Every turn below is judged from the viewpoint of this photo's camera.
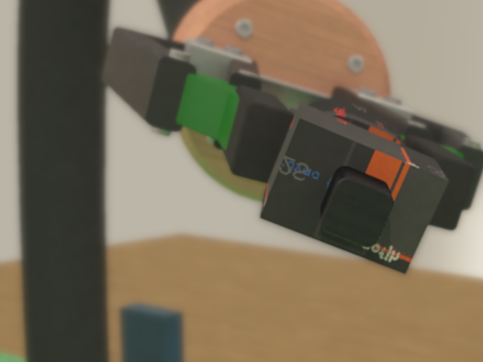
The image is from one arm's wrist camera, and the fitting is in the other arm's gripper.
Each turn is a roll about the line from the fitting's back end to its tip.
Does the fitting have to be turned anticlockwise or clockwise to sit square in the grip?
anticlockwise
